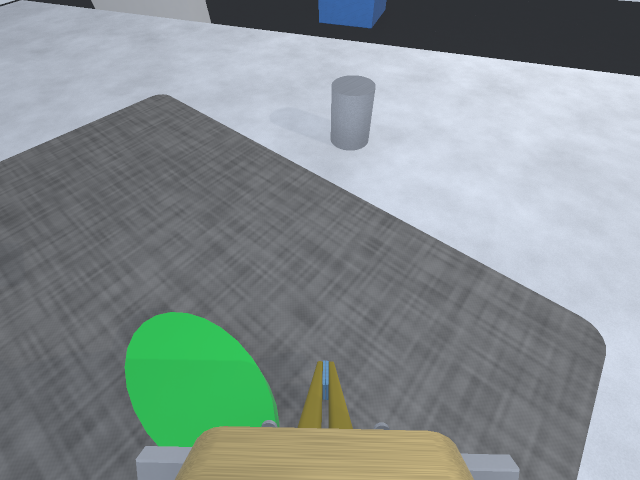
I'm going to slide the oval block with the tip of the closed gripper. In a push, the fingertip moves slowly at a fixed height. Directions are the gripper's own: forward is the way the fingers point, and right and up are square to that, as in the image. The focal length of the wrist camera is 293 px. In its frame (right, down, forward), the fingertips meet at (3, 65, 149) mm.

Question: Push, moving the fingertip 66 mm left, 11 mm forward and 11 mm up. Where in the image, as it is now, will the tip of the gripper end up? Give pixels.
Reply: (204, 335)

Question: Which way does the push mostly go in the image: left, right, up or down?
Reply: left

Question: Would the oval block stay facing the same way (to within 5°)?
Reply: No.
